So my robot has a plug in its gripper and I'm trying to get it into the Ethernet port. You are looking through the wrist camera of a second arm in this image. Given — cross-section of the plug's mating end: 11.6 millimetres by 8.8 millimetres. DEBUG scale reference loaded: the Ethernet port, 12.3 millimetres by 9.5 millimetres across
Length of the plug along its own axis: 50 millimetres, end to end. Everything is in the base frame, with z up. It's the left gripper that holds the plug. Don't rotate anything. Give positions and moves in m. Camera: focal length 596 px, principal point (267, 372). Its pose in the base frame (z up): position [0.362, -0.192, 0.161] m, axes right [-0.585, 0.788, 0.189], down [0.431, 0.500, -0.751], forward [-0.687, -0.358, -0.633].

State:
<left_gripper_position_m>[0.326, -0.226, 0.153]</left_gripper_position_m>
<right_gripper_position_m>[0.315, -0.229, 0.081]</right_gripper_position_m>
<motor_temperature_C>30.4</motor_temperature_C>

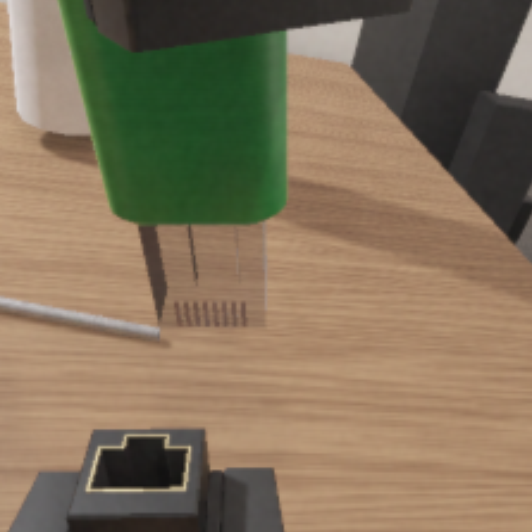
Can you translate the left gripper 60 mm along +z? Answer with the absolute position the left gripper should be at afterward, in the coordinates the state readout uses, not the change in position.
[0.326, -0.226, 0.213]

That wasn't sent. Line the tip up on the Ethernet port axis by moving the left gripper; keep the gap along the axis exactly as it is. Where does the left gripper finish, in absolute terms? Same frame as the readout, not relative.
[0.335, -0.234, 0.151]
